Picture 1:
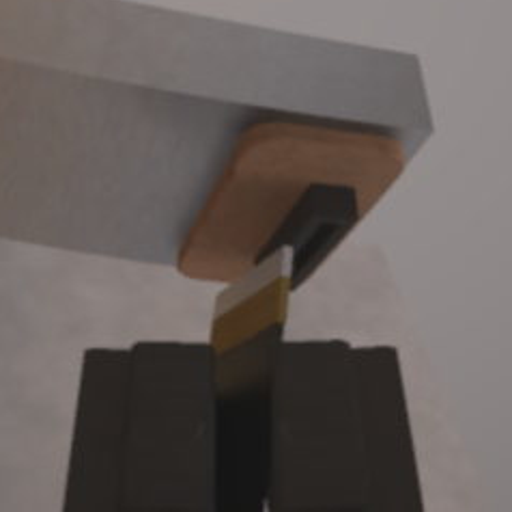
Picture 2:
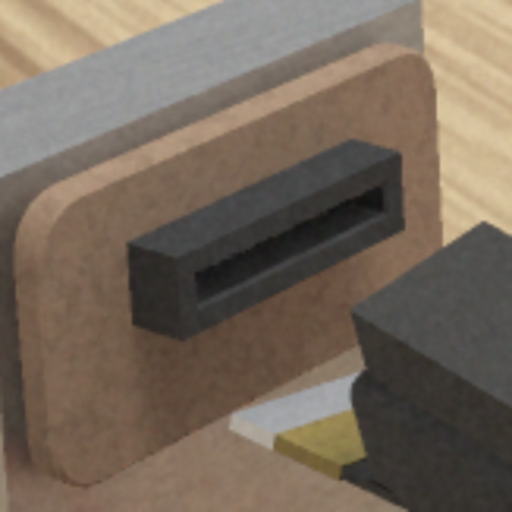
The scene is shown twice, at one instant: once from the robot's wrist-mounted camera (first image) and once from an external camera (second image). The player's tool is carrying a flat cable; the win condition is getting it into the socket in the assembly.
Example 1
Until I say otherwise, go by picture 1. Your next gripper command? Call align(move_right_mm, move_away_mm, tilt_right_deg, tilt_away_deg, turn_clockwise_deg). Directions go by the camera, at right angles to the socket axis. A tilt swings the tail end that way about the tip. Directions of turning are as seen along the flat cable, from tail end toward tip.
align(6.9, 6.8, 7, 1, -10)
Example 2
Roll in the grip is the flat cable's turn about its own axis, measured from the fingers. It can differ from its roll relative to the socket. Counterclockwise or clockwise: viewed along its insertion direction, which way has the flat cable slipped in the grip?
It has slipped clockwise in the grip.
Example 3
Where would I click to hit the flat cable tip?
(251, 273)
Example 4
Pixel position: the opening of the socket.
(303, 257)
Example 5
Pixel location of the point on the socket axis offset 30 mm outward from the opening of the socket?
(314, 465)
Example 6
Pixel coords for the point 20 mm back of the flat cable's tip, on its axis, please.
(233, 419)
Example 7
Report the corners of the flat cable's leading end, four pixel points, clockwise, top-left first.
(216, 294), (284, 245), (292, 248), (223, 297)
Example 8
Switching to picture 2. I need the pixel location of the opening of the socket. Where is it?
(295, 243)
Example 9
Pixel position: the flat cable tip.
(317, 392)
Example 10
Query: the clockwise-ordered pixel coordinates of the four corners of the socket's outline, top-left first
(198, 275), (385, 184), (386, 213), (200, 305)
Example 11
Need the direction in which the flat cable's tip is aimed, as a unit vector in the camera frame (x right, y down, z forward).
[-0.77, -0.23, 0.59]
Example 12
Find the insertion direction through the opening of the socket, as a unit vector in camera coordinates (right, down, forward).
[-0.76, -0.12, 0.64]
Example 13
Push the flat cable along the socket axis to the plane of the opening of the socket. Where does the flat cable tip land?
(265, 375)
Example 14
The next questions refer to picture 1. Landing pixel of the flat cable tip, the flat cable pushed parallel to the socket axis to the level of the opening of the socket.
(251, 238)
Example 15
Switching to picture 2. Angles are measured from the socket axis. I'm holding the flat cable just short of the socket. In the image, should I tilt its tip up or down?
Down
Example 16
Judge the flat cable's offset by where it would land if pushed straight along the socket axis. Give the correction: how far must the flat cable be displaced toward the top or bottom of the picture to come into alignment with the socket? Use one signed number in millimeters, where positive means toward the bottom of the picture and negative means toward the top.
-9.7 mm
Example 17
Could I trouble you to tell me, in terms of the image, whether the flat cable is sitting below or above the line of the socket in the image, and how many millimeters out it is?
Below, 9.7 mm
